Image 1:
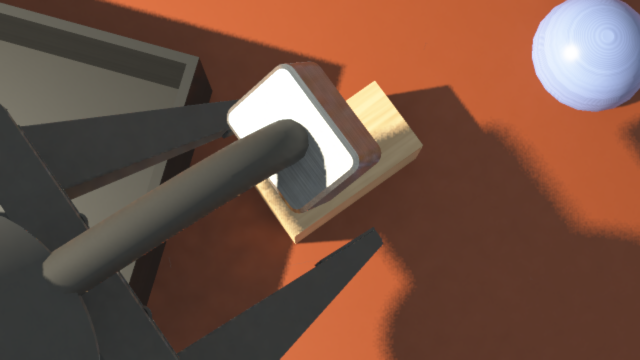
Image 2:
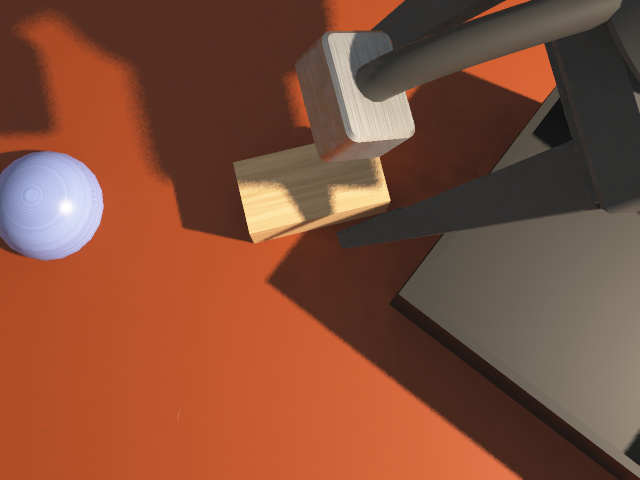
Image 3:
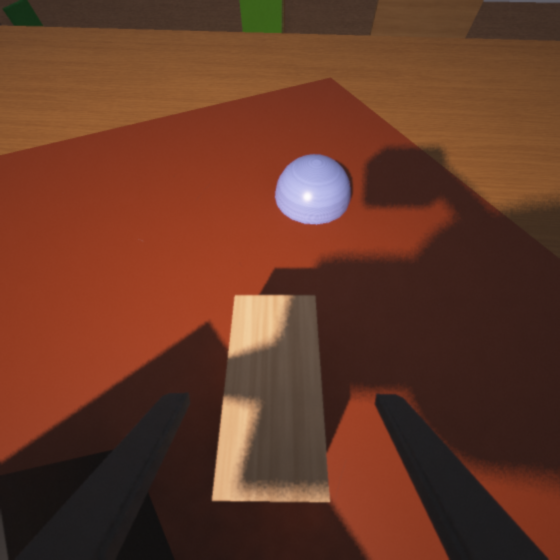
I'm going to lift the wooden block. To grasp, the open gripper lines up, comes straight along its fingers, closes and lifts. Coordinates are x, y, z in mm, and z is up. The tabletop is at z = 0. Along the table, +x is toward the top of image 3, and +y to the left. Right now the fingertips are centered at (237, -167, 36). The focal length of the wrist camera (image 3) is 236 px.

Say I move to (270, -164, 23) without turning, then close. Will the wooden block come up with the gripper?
Yes
